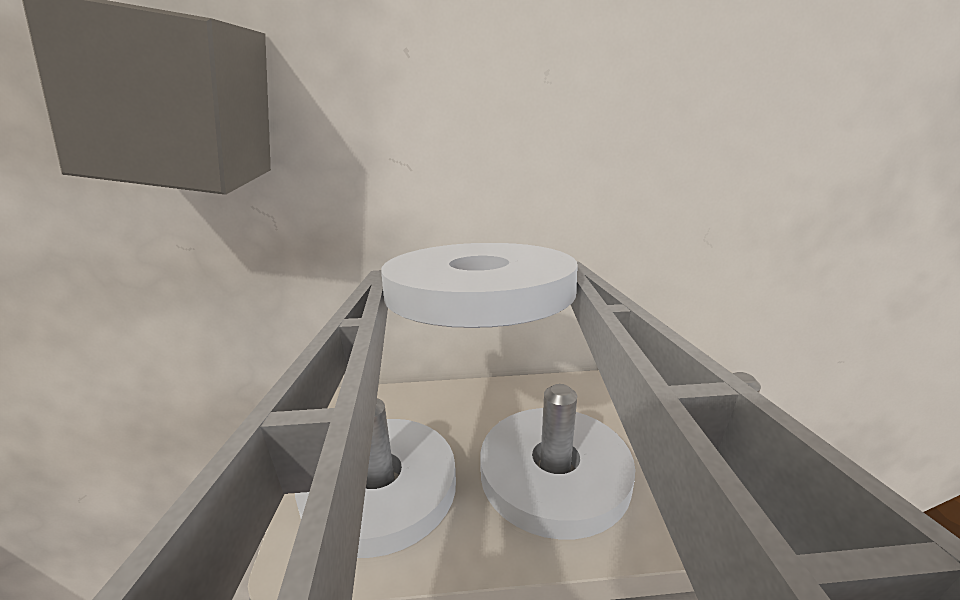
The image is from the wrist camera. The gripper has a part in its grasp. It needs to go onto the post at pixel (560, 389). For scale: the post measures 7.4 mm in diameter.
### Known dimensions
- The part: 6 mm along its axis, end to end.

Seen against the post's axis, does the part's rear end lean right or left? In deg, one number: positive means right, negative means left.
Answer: -1

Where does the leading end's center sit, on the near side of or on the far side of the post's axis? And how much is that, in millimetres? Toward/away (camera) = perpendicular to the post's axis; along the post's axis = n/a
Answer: 4 mm to the near side

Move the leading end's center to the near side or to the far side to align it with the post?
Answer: Far side

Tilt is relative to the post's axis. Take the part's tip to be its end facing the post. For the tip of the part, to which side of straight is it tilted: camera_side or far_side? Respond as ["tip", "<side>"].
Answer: ["tip", "camera_side"]

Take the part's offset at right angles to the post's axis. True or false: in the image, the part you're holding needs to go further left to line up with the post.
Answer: False

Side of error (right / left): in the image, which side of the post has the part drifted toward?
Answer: Left

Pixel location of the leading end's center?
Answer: (480, 292)

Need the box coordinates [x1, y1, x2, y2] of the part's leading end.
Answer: [384, 268, 575, 328]

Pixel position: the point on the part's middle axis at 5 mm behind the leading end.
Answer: (479, 267)

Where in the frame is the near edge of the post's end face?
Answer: (561, 395)

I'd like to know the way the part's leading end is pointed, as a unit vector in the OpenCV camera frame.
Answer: [0.03, 0.94, 0.33]

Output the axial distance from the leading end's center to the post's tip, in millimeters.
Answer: 25

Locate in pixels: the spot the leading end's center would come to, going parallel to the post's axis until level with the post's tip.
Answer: (481, 398)

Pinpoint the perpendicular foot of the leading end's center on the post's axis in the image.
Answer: (568, 286)
